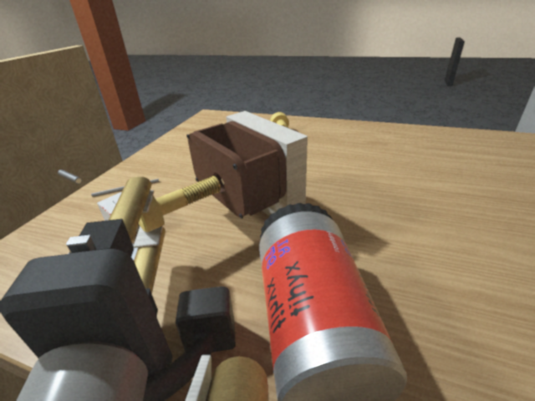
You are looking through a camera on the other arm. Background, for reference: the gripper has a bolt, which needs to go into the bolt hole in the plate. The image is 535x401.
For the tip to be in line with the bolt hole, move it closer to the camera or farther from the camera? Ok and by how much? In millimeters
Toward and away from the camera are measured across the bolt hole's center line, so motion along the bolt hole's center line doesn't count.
Unclear from this view: probably between 7.0 mm closer and 4.0 mm farther. I'd look again from closer, or from another side.

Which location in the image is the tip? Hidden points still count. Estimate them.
(216, 184)

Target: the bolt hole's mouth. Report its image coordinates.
(218, 182)

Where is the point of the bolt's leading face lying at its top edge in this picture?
(213, 176)

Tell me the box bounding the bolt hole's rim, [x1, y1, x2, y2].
[214, 174, 223, 191]

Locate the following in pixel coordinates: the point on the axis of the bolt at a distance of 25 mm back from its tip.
(192, 194)

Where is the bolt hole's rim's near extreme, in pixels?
(222, 181)

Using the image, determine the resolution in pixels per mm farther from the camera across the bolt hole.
0.4

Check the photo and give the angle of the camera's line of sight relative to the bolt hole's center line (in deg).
68

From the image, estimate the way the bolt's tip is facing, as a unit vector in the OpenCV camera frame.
[0.79, -0.37, 0.48]

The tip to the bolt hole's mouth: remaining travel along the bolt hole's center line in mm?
2.7 mm

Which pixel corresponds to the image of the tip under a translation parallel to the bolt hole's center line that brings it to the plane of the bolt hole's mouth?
(219, 183)

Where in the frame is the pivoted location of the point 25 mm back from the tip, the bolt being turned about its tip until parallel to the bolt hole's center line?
(192, 194)
